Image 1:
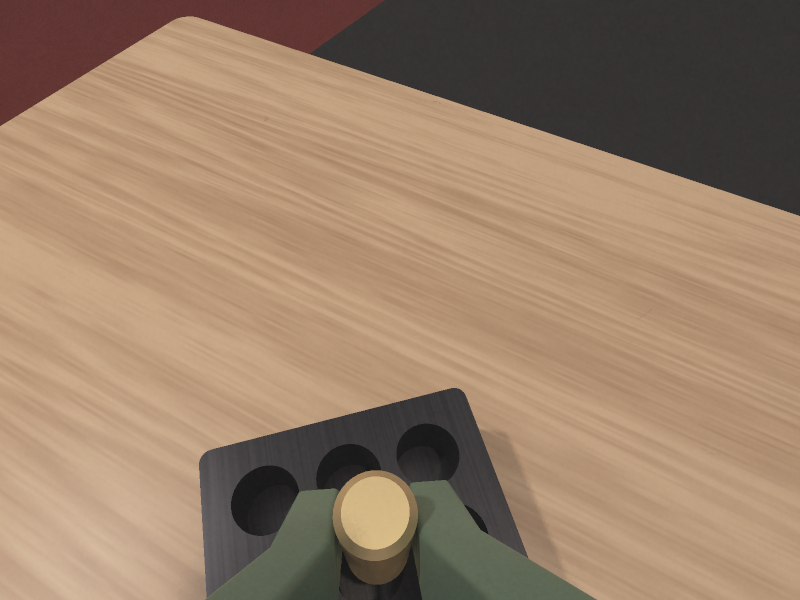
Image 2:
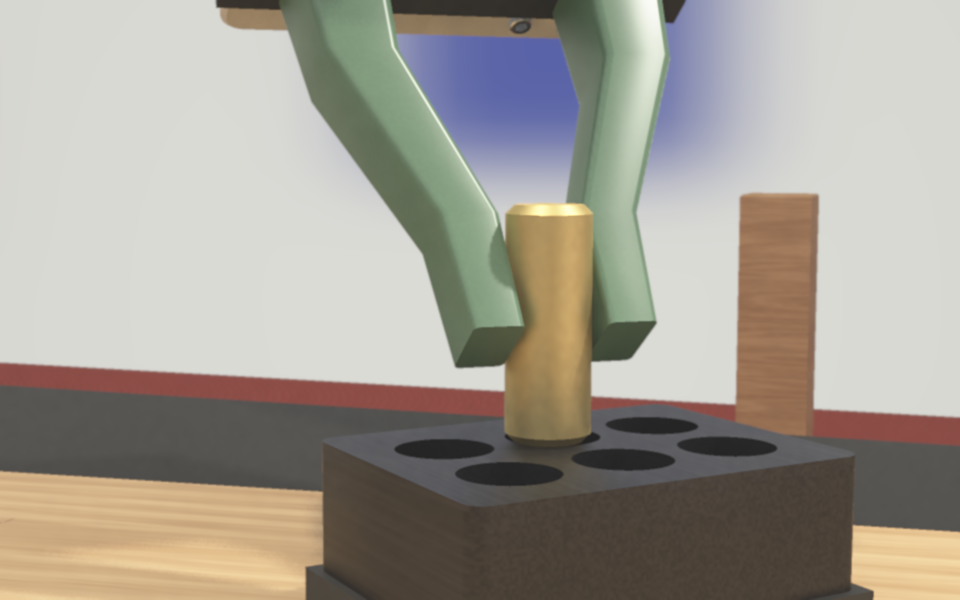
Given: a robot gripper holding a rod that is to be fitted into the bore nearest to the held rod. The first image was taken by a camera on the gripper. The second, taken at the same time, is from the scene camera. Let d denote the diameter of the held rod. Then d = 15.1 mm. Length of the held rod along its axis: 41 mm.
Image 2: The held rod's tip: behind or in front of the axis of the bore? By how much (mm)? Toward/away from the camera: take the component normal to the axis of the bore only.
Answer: In front, 3.8 mm
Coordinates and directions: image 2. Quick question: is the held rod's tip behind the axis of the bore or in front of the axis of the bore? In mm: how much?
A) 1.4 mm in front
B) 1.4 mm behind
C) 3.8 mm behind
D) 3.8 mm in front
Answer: D
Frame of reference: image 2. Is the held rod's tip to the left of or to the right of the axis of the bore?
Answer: Left
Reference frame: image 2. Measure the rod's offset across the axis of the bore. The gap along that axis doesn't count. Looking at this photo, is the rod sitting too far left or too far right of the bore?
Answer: It's sitting too far left.
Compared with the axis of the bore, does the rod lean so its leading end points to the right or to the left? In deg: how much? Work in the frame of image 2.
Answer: 0 degrees
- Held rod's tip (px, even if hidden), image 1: (377, 549)
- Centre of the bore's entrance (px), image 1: (369, 565)
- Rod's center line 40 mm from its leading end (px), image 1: (375, 512)
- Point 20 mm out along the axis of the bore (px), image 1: (366, 552)
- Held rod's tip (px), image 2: (547, 439)
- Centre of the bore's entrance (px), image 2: (552, 436)
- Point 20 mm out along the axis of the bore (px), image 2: (553, 324)
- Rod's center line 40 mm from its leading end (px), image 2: (549, 210)
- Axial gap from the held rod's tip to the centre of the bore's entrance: 0.1 mm
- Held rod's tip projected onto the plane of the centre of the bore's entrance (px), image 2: (547, 440)
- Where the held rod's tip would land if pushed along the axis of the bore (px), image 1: (377, 549)
